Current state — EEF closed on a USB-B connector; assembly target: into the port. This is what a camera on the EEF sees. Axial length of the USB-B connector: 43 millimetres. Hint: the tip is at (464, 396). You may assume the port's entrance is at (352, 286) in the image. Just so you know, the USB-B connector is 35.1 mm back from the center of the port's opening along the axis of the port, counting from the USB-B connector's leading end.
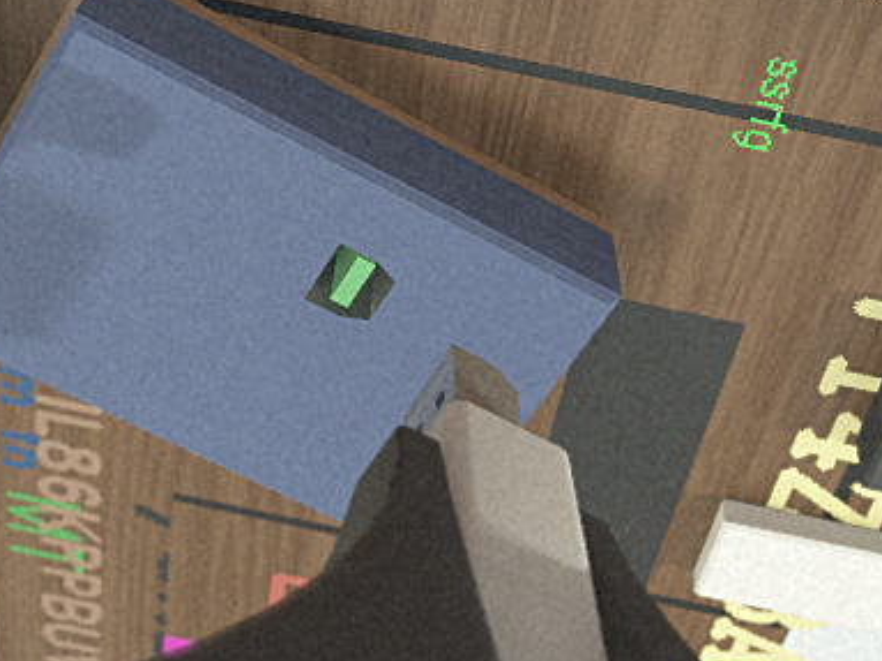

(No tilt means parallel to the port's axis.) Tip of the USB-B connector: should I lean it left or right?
Right.
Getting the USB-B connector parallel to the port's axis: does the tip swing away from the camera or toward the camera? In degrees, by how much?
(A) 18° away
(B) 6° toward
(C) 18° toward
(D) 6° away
B
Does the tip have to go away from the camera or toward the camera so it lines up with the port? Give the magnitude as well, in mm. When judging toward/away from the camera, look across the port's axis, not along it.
14.0 mm away
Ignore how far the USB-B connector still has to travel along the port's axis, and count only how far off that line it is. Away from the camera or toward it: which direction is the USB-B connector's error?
Toward the camera.
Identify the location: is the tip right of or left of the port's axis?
Right
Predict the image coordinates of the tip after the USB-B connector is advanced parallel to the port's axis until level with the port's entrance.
(467, 184)
